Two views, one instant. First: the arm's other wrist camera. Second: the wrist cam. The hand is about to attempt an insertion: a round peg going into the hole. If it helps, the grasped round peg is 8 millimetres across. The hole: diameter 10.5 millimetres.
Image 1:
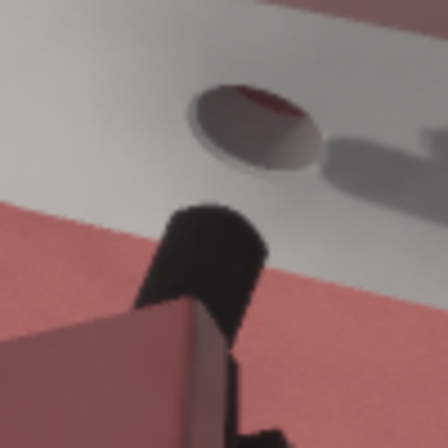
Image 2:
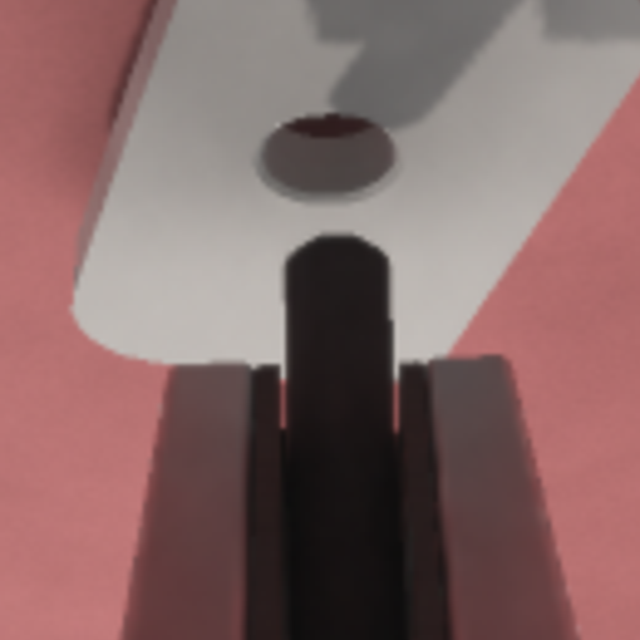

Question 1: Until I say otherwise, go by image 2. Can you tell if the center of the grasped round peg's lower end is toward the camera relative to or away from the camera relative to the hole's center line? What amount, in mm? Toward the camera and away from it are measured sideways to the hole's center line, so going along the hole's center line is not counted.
0.0 mm

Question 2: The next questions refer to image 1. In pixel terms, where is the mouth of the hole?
(257, 134)

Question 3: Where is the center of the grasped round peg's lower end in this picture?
(223, 225)

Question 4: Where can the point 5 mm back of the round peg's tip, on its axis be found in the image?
(201, 279)

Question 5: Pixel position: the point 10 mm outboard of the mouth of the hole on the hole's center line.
(215, 236)

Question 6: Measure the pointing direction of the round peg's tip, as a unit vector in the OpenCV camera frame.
[0.36, -0.80, 0.47]

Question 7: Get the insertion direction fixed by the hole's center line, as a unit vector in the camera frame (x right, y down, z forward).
[0.36, -0.80, 0.47]

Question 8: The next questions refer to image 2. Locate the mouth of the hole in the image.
(329, 161)

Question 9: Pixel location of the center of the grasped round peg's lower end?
(336, 253)

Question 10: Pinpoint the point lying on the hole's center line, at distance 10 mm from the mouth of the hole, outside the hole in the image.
(331, 267)

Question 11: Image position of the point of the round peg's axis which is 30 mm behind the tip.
(347, 622)

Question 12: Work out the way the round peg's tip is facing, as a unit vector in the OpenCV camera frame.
[-0.08, -0.86, 0.50]

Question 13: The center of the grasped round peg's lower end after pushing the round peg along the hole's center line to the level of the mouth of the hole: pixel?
(335, 161)

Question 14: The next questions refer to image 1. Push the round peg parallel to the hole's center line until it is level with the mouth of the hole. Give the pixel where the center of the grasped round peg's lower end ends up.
(259, 138)
